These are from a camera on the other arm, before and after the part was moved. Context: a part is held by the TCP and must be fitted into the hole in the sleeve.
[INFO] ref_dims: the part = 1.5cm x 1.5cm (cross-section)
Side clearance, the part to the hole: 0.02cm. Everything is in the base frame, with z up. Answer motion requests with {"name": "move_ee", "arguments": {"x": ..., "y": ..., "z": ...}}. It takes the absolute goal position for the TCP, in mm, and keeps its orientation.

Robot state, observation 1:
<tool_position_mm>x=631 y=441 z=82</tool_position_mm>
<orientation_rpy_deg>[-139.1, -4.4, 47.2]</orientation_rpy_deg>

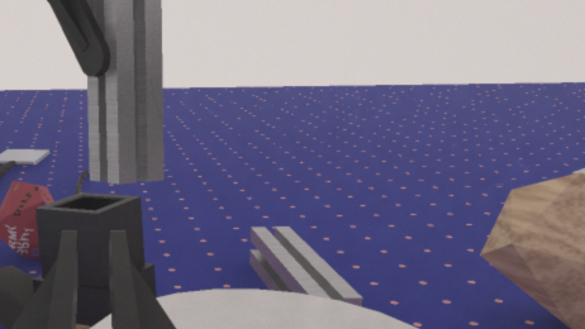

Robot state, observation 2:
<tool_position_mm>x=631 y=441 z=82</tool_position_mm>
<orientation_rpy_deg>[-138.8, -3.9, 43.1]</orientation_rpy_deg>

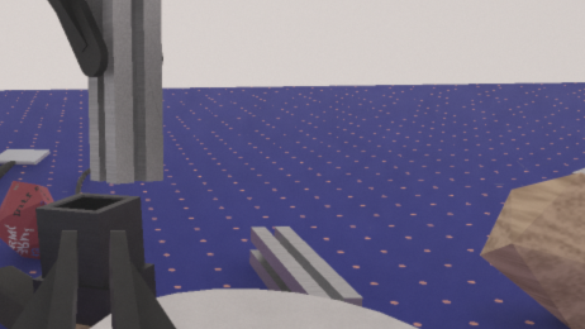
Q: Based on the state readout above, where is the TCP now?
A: x=631 y=441 z=82
